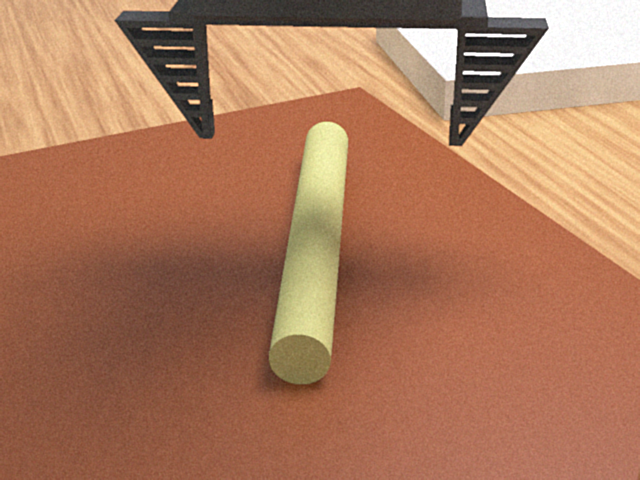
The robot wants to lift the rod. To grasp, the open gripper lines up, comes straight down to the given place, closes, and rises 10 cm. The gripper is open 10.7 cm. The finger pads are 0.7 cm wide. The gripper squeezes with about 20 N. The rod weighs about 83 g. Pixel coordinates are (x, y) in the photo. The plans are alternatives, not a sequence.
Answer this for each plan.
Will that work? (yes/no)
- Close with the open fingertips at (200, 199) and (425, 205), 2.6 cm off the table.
no
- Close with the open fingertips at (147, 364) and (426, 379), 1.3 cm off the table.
no
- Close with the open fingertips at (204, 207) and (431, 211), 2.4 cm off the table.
no
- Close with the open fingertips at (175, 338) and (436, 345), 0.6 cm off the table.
yes
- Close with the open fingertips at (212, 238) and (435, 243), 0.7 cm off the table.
yes
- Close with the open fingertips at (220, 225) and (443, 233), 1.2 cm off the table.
yes
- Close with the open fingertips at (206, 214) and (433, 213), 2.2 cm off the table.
no
